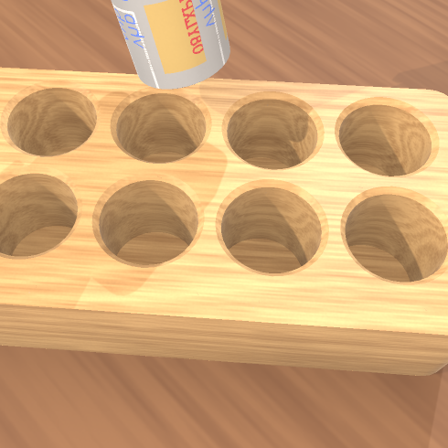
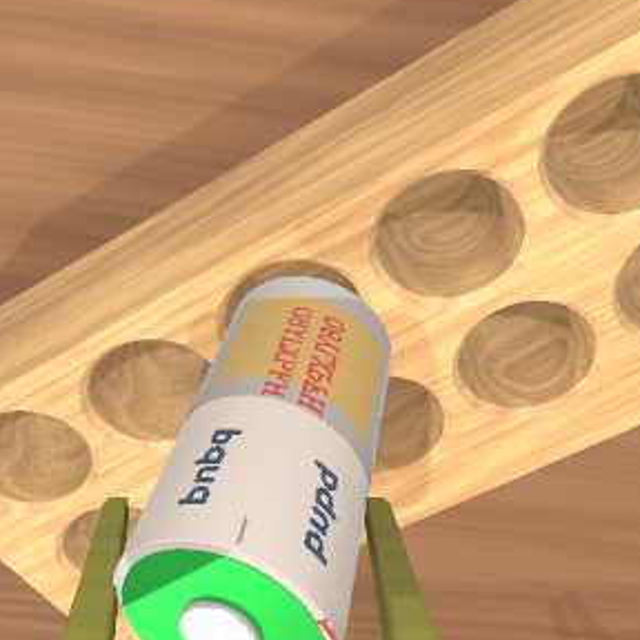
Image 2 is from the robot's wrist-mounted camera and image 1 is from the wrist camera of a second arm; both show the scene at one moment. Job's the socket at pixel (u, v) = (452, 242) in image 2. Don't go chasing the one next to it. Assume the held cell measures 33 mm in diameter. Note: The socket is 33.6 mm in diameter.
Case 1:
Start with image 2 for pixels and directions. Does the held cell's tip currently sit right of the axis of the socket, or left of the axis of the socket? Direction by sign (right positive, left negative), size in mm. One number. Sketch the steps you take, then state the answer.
Tip at [310, 343], socket at [452, 242]
Gap along the axis ≈ 21.2 mm
Pushed straight in, it lands at [301, 280]
Its miss has a component of 155.2 px left
Scale that way ≈ 4.45 px/mm
Offset = 155.2 / 4.45 = 34.9 mm
Answer: -34.9

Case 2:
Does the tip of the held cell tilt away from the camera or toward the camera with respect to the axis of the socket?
Away

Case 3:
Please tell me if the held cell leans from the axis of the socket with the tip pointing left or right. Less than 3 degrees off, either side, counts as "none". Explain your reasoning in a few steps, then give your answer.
Tip at [310, 343]
50 mm back along its center line: [242, 558]
If it were straight, that would be at [342, 573]
The difference has a component of 91.8 px left
At about 6.62 px/mm, that's 91.8 / 6.62 = 13.9 mm
Its rear end leans asin(13.9 / 50) = 16° that way, so its tip points right
Answer: Right
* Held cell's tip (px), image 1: [183, 60]
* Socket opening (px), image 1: [272, 129]
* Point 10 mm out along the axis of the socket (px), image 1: [276, 110]
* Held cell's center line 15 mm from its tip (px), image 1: [172, 20]
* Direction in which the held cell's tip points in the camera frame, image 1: [0.23, 0.62, 0.75]
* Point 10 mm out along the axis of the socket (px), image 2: [464, 269]
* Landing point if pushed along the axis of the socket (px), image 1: [184, 103]

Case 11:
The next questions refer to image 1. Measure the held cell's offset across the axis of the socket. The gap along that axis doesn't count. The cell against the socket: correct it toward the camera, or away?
toward the camera

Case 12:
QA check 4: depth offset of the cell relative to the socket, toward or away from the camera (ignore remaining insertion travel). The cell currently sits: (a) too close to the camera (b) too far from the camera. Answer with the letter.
b
